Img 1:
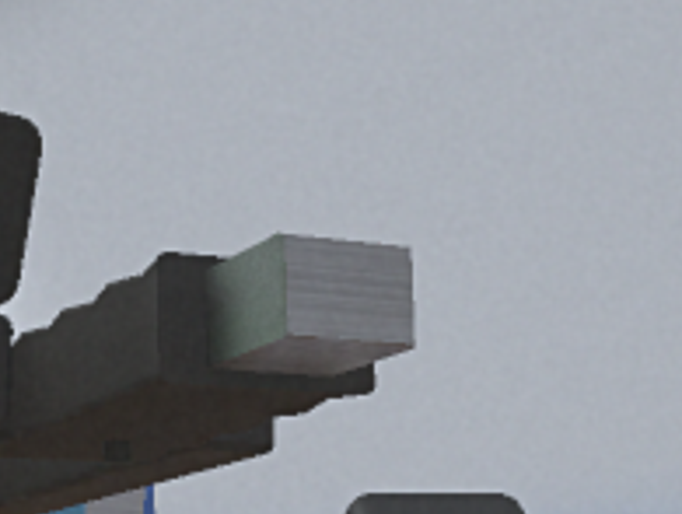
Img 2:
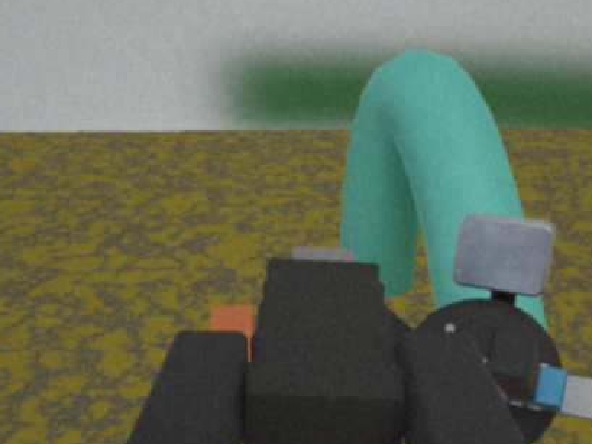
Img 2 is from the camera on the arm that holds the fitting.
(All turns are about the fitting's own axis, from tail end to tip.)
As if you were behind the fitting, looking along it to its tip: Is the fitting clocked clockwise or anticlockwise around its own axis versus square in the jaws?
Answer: clockwise
